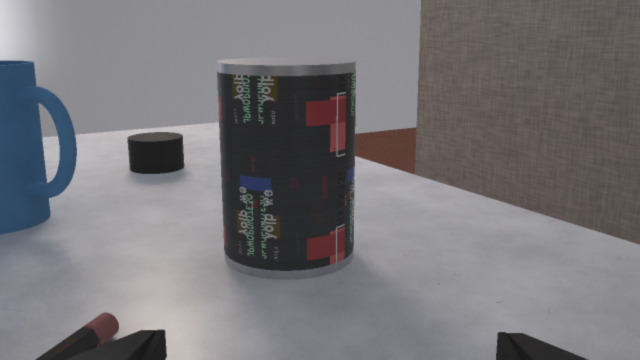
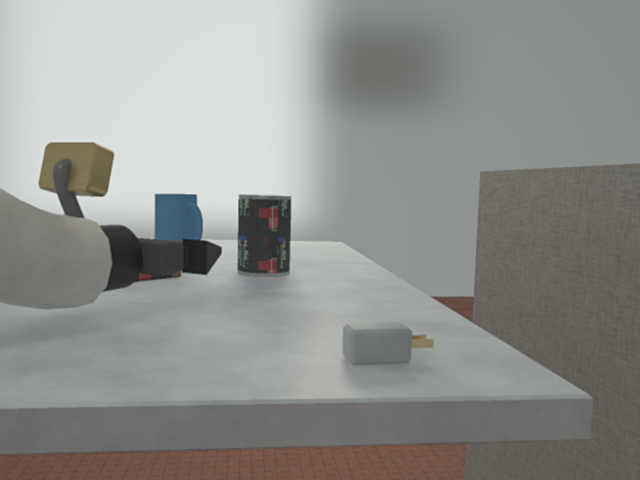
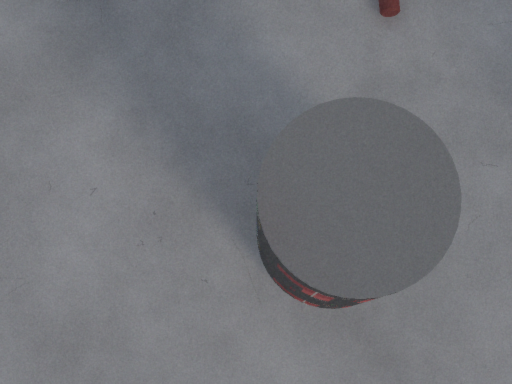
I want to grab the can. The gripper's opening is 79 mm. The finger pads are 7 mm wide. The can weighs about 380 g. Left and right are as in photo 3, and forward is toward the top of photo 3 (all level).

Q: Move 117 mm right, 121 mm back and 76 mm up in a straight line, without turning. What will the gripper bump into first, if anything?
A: Nothing
